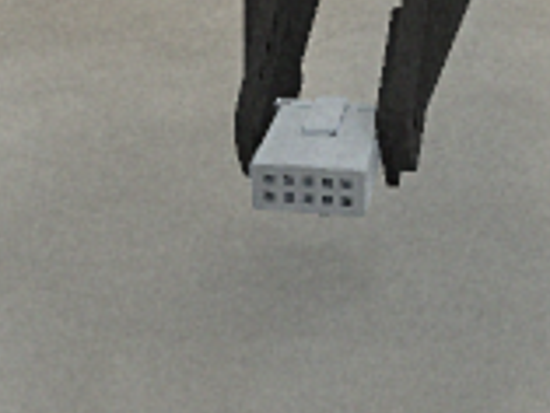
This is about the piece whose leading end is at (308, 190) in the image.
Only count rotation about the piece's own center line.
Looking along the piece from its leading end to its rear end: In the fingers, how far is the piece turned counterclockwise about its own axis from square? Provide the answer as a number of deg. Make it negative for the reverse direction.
-7
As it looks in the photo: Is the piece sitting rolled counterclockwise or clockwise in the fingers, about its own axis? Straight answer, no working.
Clockwise
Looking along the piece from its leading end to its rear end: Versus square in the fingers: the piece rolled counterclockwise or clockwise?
Clockwise
